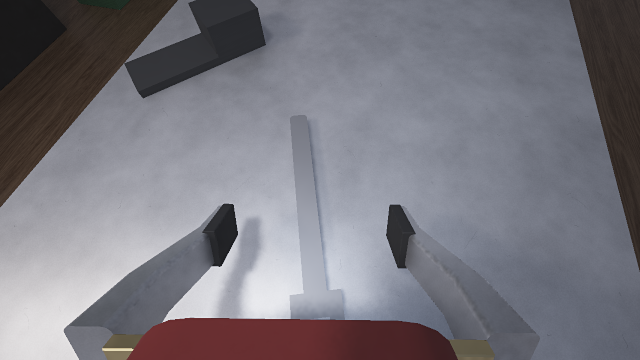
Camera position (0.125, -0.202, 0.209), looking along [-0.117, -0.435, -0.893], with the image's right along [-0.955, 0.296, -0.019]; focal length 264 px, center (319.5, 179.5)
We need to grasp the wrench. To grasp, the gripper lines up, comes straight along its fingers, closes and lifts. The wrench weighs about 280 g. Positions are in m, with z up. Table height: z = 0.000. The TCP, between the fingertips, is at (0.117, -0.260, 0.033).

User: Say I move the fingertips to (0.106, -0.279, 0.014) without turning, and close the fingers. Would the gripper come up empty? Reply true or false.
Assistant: false

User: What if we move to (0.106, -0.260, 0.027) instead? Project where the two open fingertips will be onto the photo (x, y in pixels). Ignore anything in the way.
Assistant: (252, 216) and (399, 217)

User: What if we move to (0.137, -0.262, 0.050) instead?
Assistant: (196, 217) and (361, 218)

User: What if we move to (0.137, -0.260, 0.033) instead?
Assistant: (207, 228) and (360, 229)

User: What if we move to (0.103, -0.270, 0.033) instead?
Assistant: (252, 200) and (398, 201)
